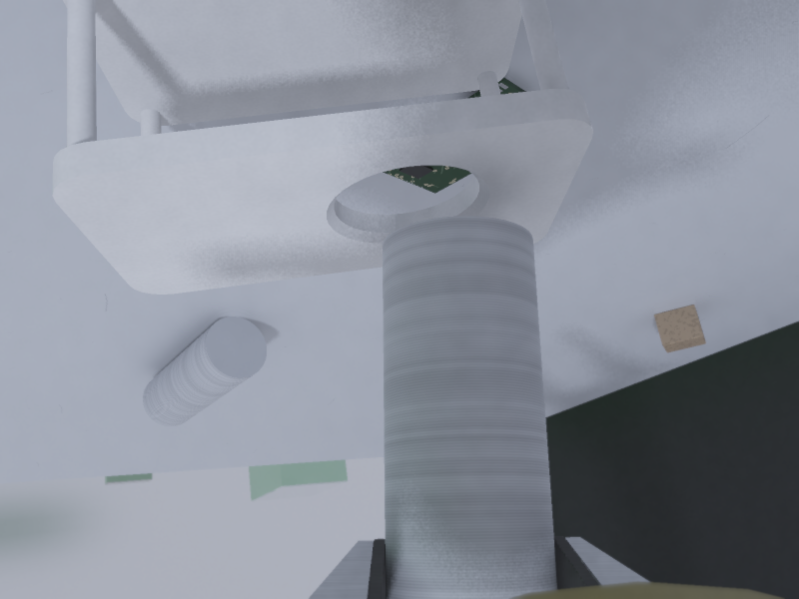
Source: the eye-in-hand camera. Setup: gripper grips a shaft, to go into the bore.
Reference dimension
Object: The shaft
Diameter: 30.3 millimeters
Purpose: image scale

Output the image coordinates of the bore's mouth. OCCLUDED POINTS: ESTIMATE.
(408, 208)

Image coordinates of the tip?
(457, 245)

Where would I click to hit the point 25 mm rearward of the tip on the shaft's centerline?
(462, 366)

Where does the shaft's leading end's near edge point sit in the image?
(453, 216)

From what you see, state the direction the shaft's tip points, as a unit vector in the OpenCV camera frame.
[-0.01, -0.96, 0.28]

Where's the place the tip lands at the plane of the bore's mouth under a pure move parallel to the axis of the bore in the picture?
(448, 199)

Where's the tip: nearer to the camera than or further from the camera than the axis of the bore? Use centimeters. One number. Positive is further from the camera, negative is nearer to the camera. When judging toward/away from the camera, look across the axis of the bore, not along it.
-0.03

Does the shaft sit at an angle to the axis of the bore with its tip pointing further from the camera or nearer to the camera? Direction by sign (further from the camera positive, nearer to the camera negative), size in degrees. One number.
-3

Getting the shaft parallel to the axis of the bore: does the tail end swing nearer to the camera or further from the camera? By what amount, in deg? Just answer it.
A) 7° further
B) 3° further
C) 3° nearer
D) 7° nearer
C

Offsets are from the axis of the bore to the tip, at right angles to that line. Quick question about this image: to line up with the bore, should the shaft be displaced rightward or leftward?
It should be displaced leftward.

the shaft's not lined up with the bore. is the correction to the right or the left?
to the left

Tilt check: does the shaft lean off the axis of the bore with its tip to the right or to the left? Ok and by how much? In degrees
8° right

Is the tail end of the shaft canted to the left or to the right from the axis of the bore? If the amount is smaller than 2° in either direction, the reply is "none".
Left
